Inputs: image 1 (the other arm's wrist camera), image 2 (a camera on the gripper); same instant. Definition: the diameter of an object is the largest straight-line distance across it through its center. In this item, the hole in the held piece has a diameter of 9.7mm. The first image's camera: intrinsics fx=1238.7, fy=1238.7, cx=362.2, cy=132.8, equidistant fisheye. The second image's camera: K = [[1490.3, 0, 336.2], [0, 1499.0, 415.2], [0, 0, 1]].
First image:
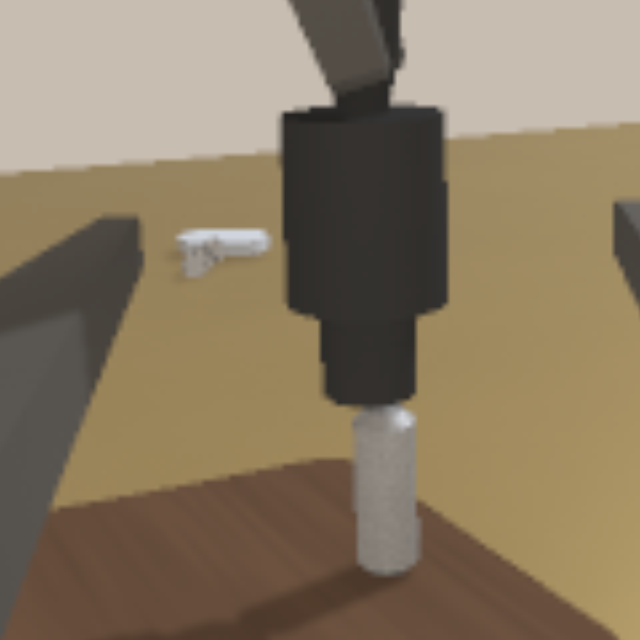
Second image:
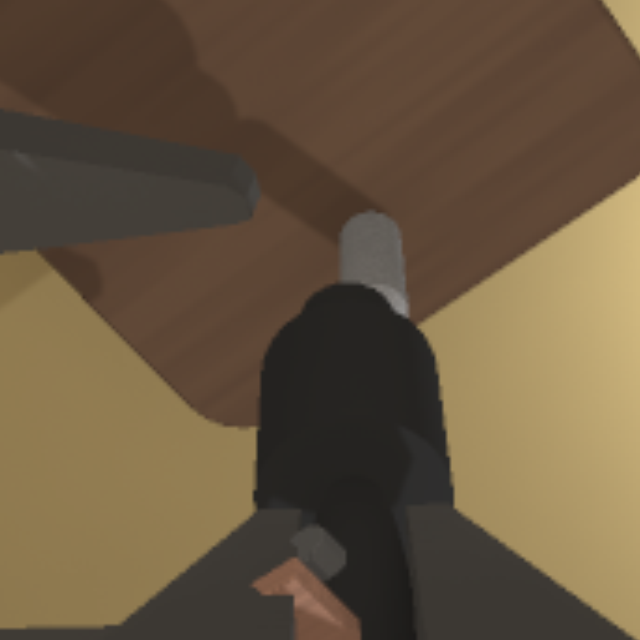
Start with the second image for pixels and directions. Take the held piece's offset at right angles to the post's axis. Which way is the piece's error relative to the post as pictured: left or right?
Left
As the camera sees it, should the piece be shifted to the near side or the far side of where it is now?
the far side
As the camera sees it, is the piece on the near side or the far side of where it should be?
the near side
